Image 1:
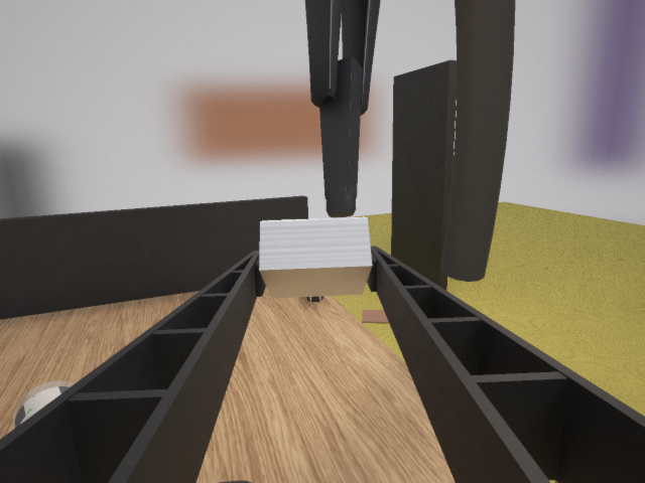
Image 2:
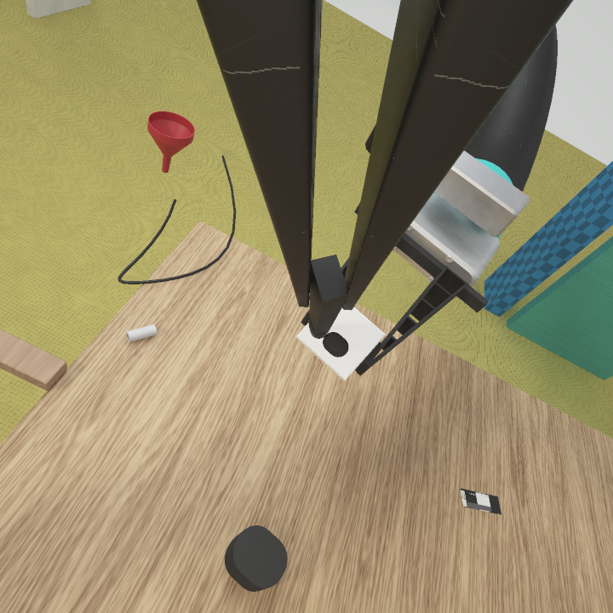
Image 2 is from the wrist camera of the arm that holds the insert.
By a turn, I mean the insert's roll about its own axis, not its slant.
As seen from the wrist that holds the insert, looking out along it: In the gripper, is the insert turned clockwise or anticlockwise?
anticlockwise

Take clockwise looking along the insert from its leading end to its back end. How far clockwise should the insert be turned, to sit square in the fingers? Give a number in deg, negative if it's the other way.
-19

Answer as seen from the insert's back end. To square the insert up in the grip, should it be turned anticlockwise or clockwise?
clockwise
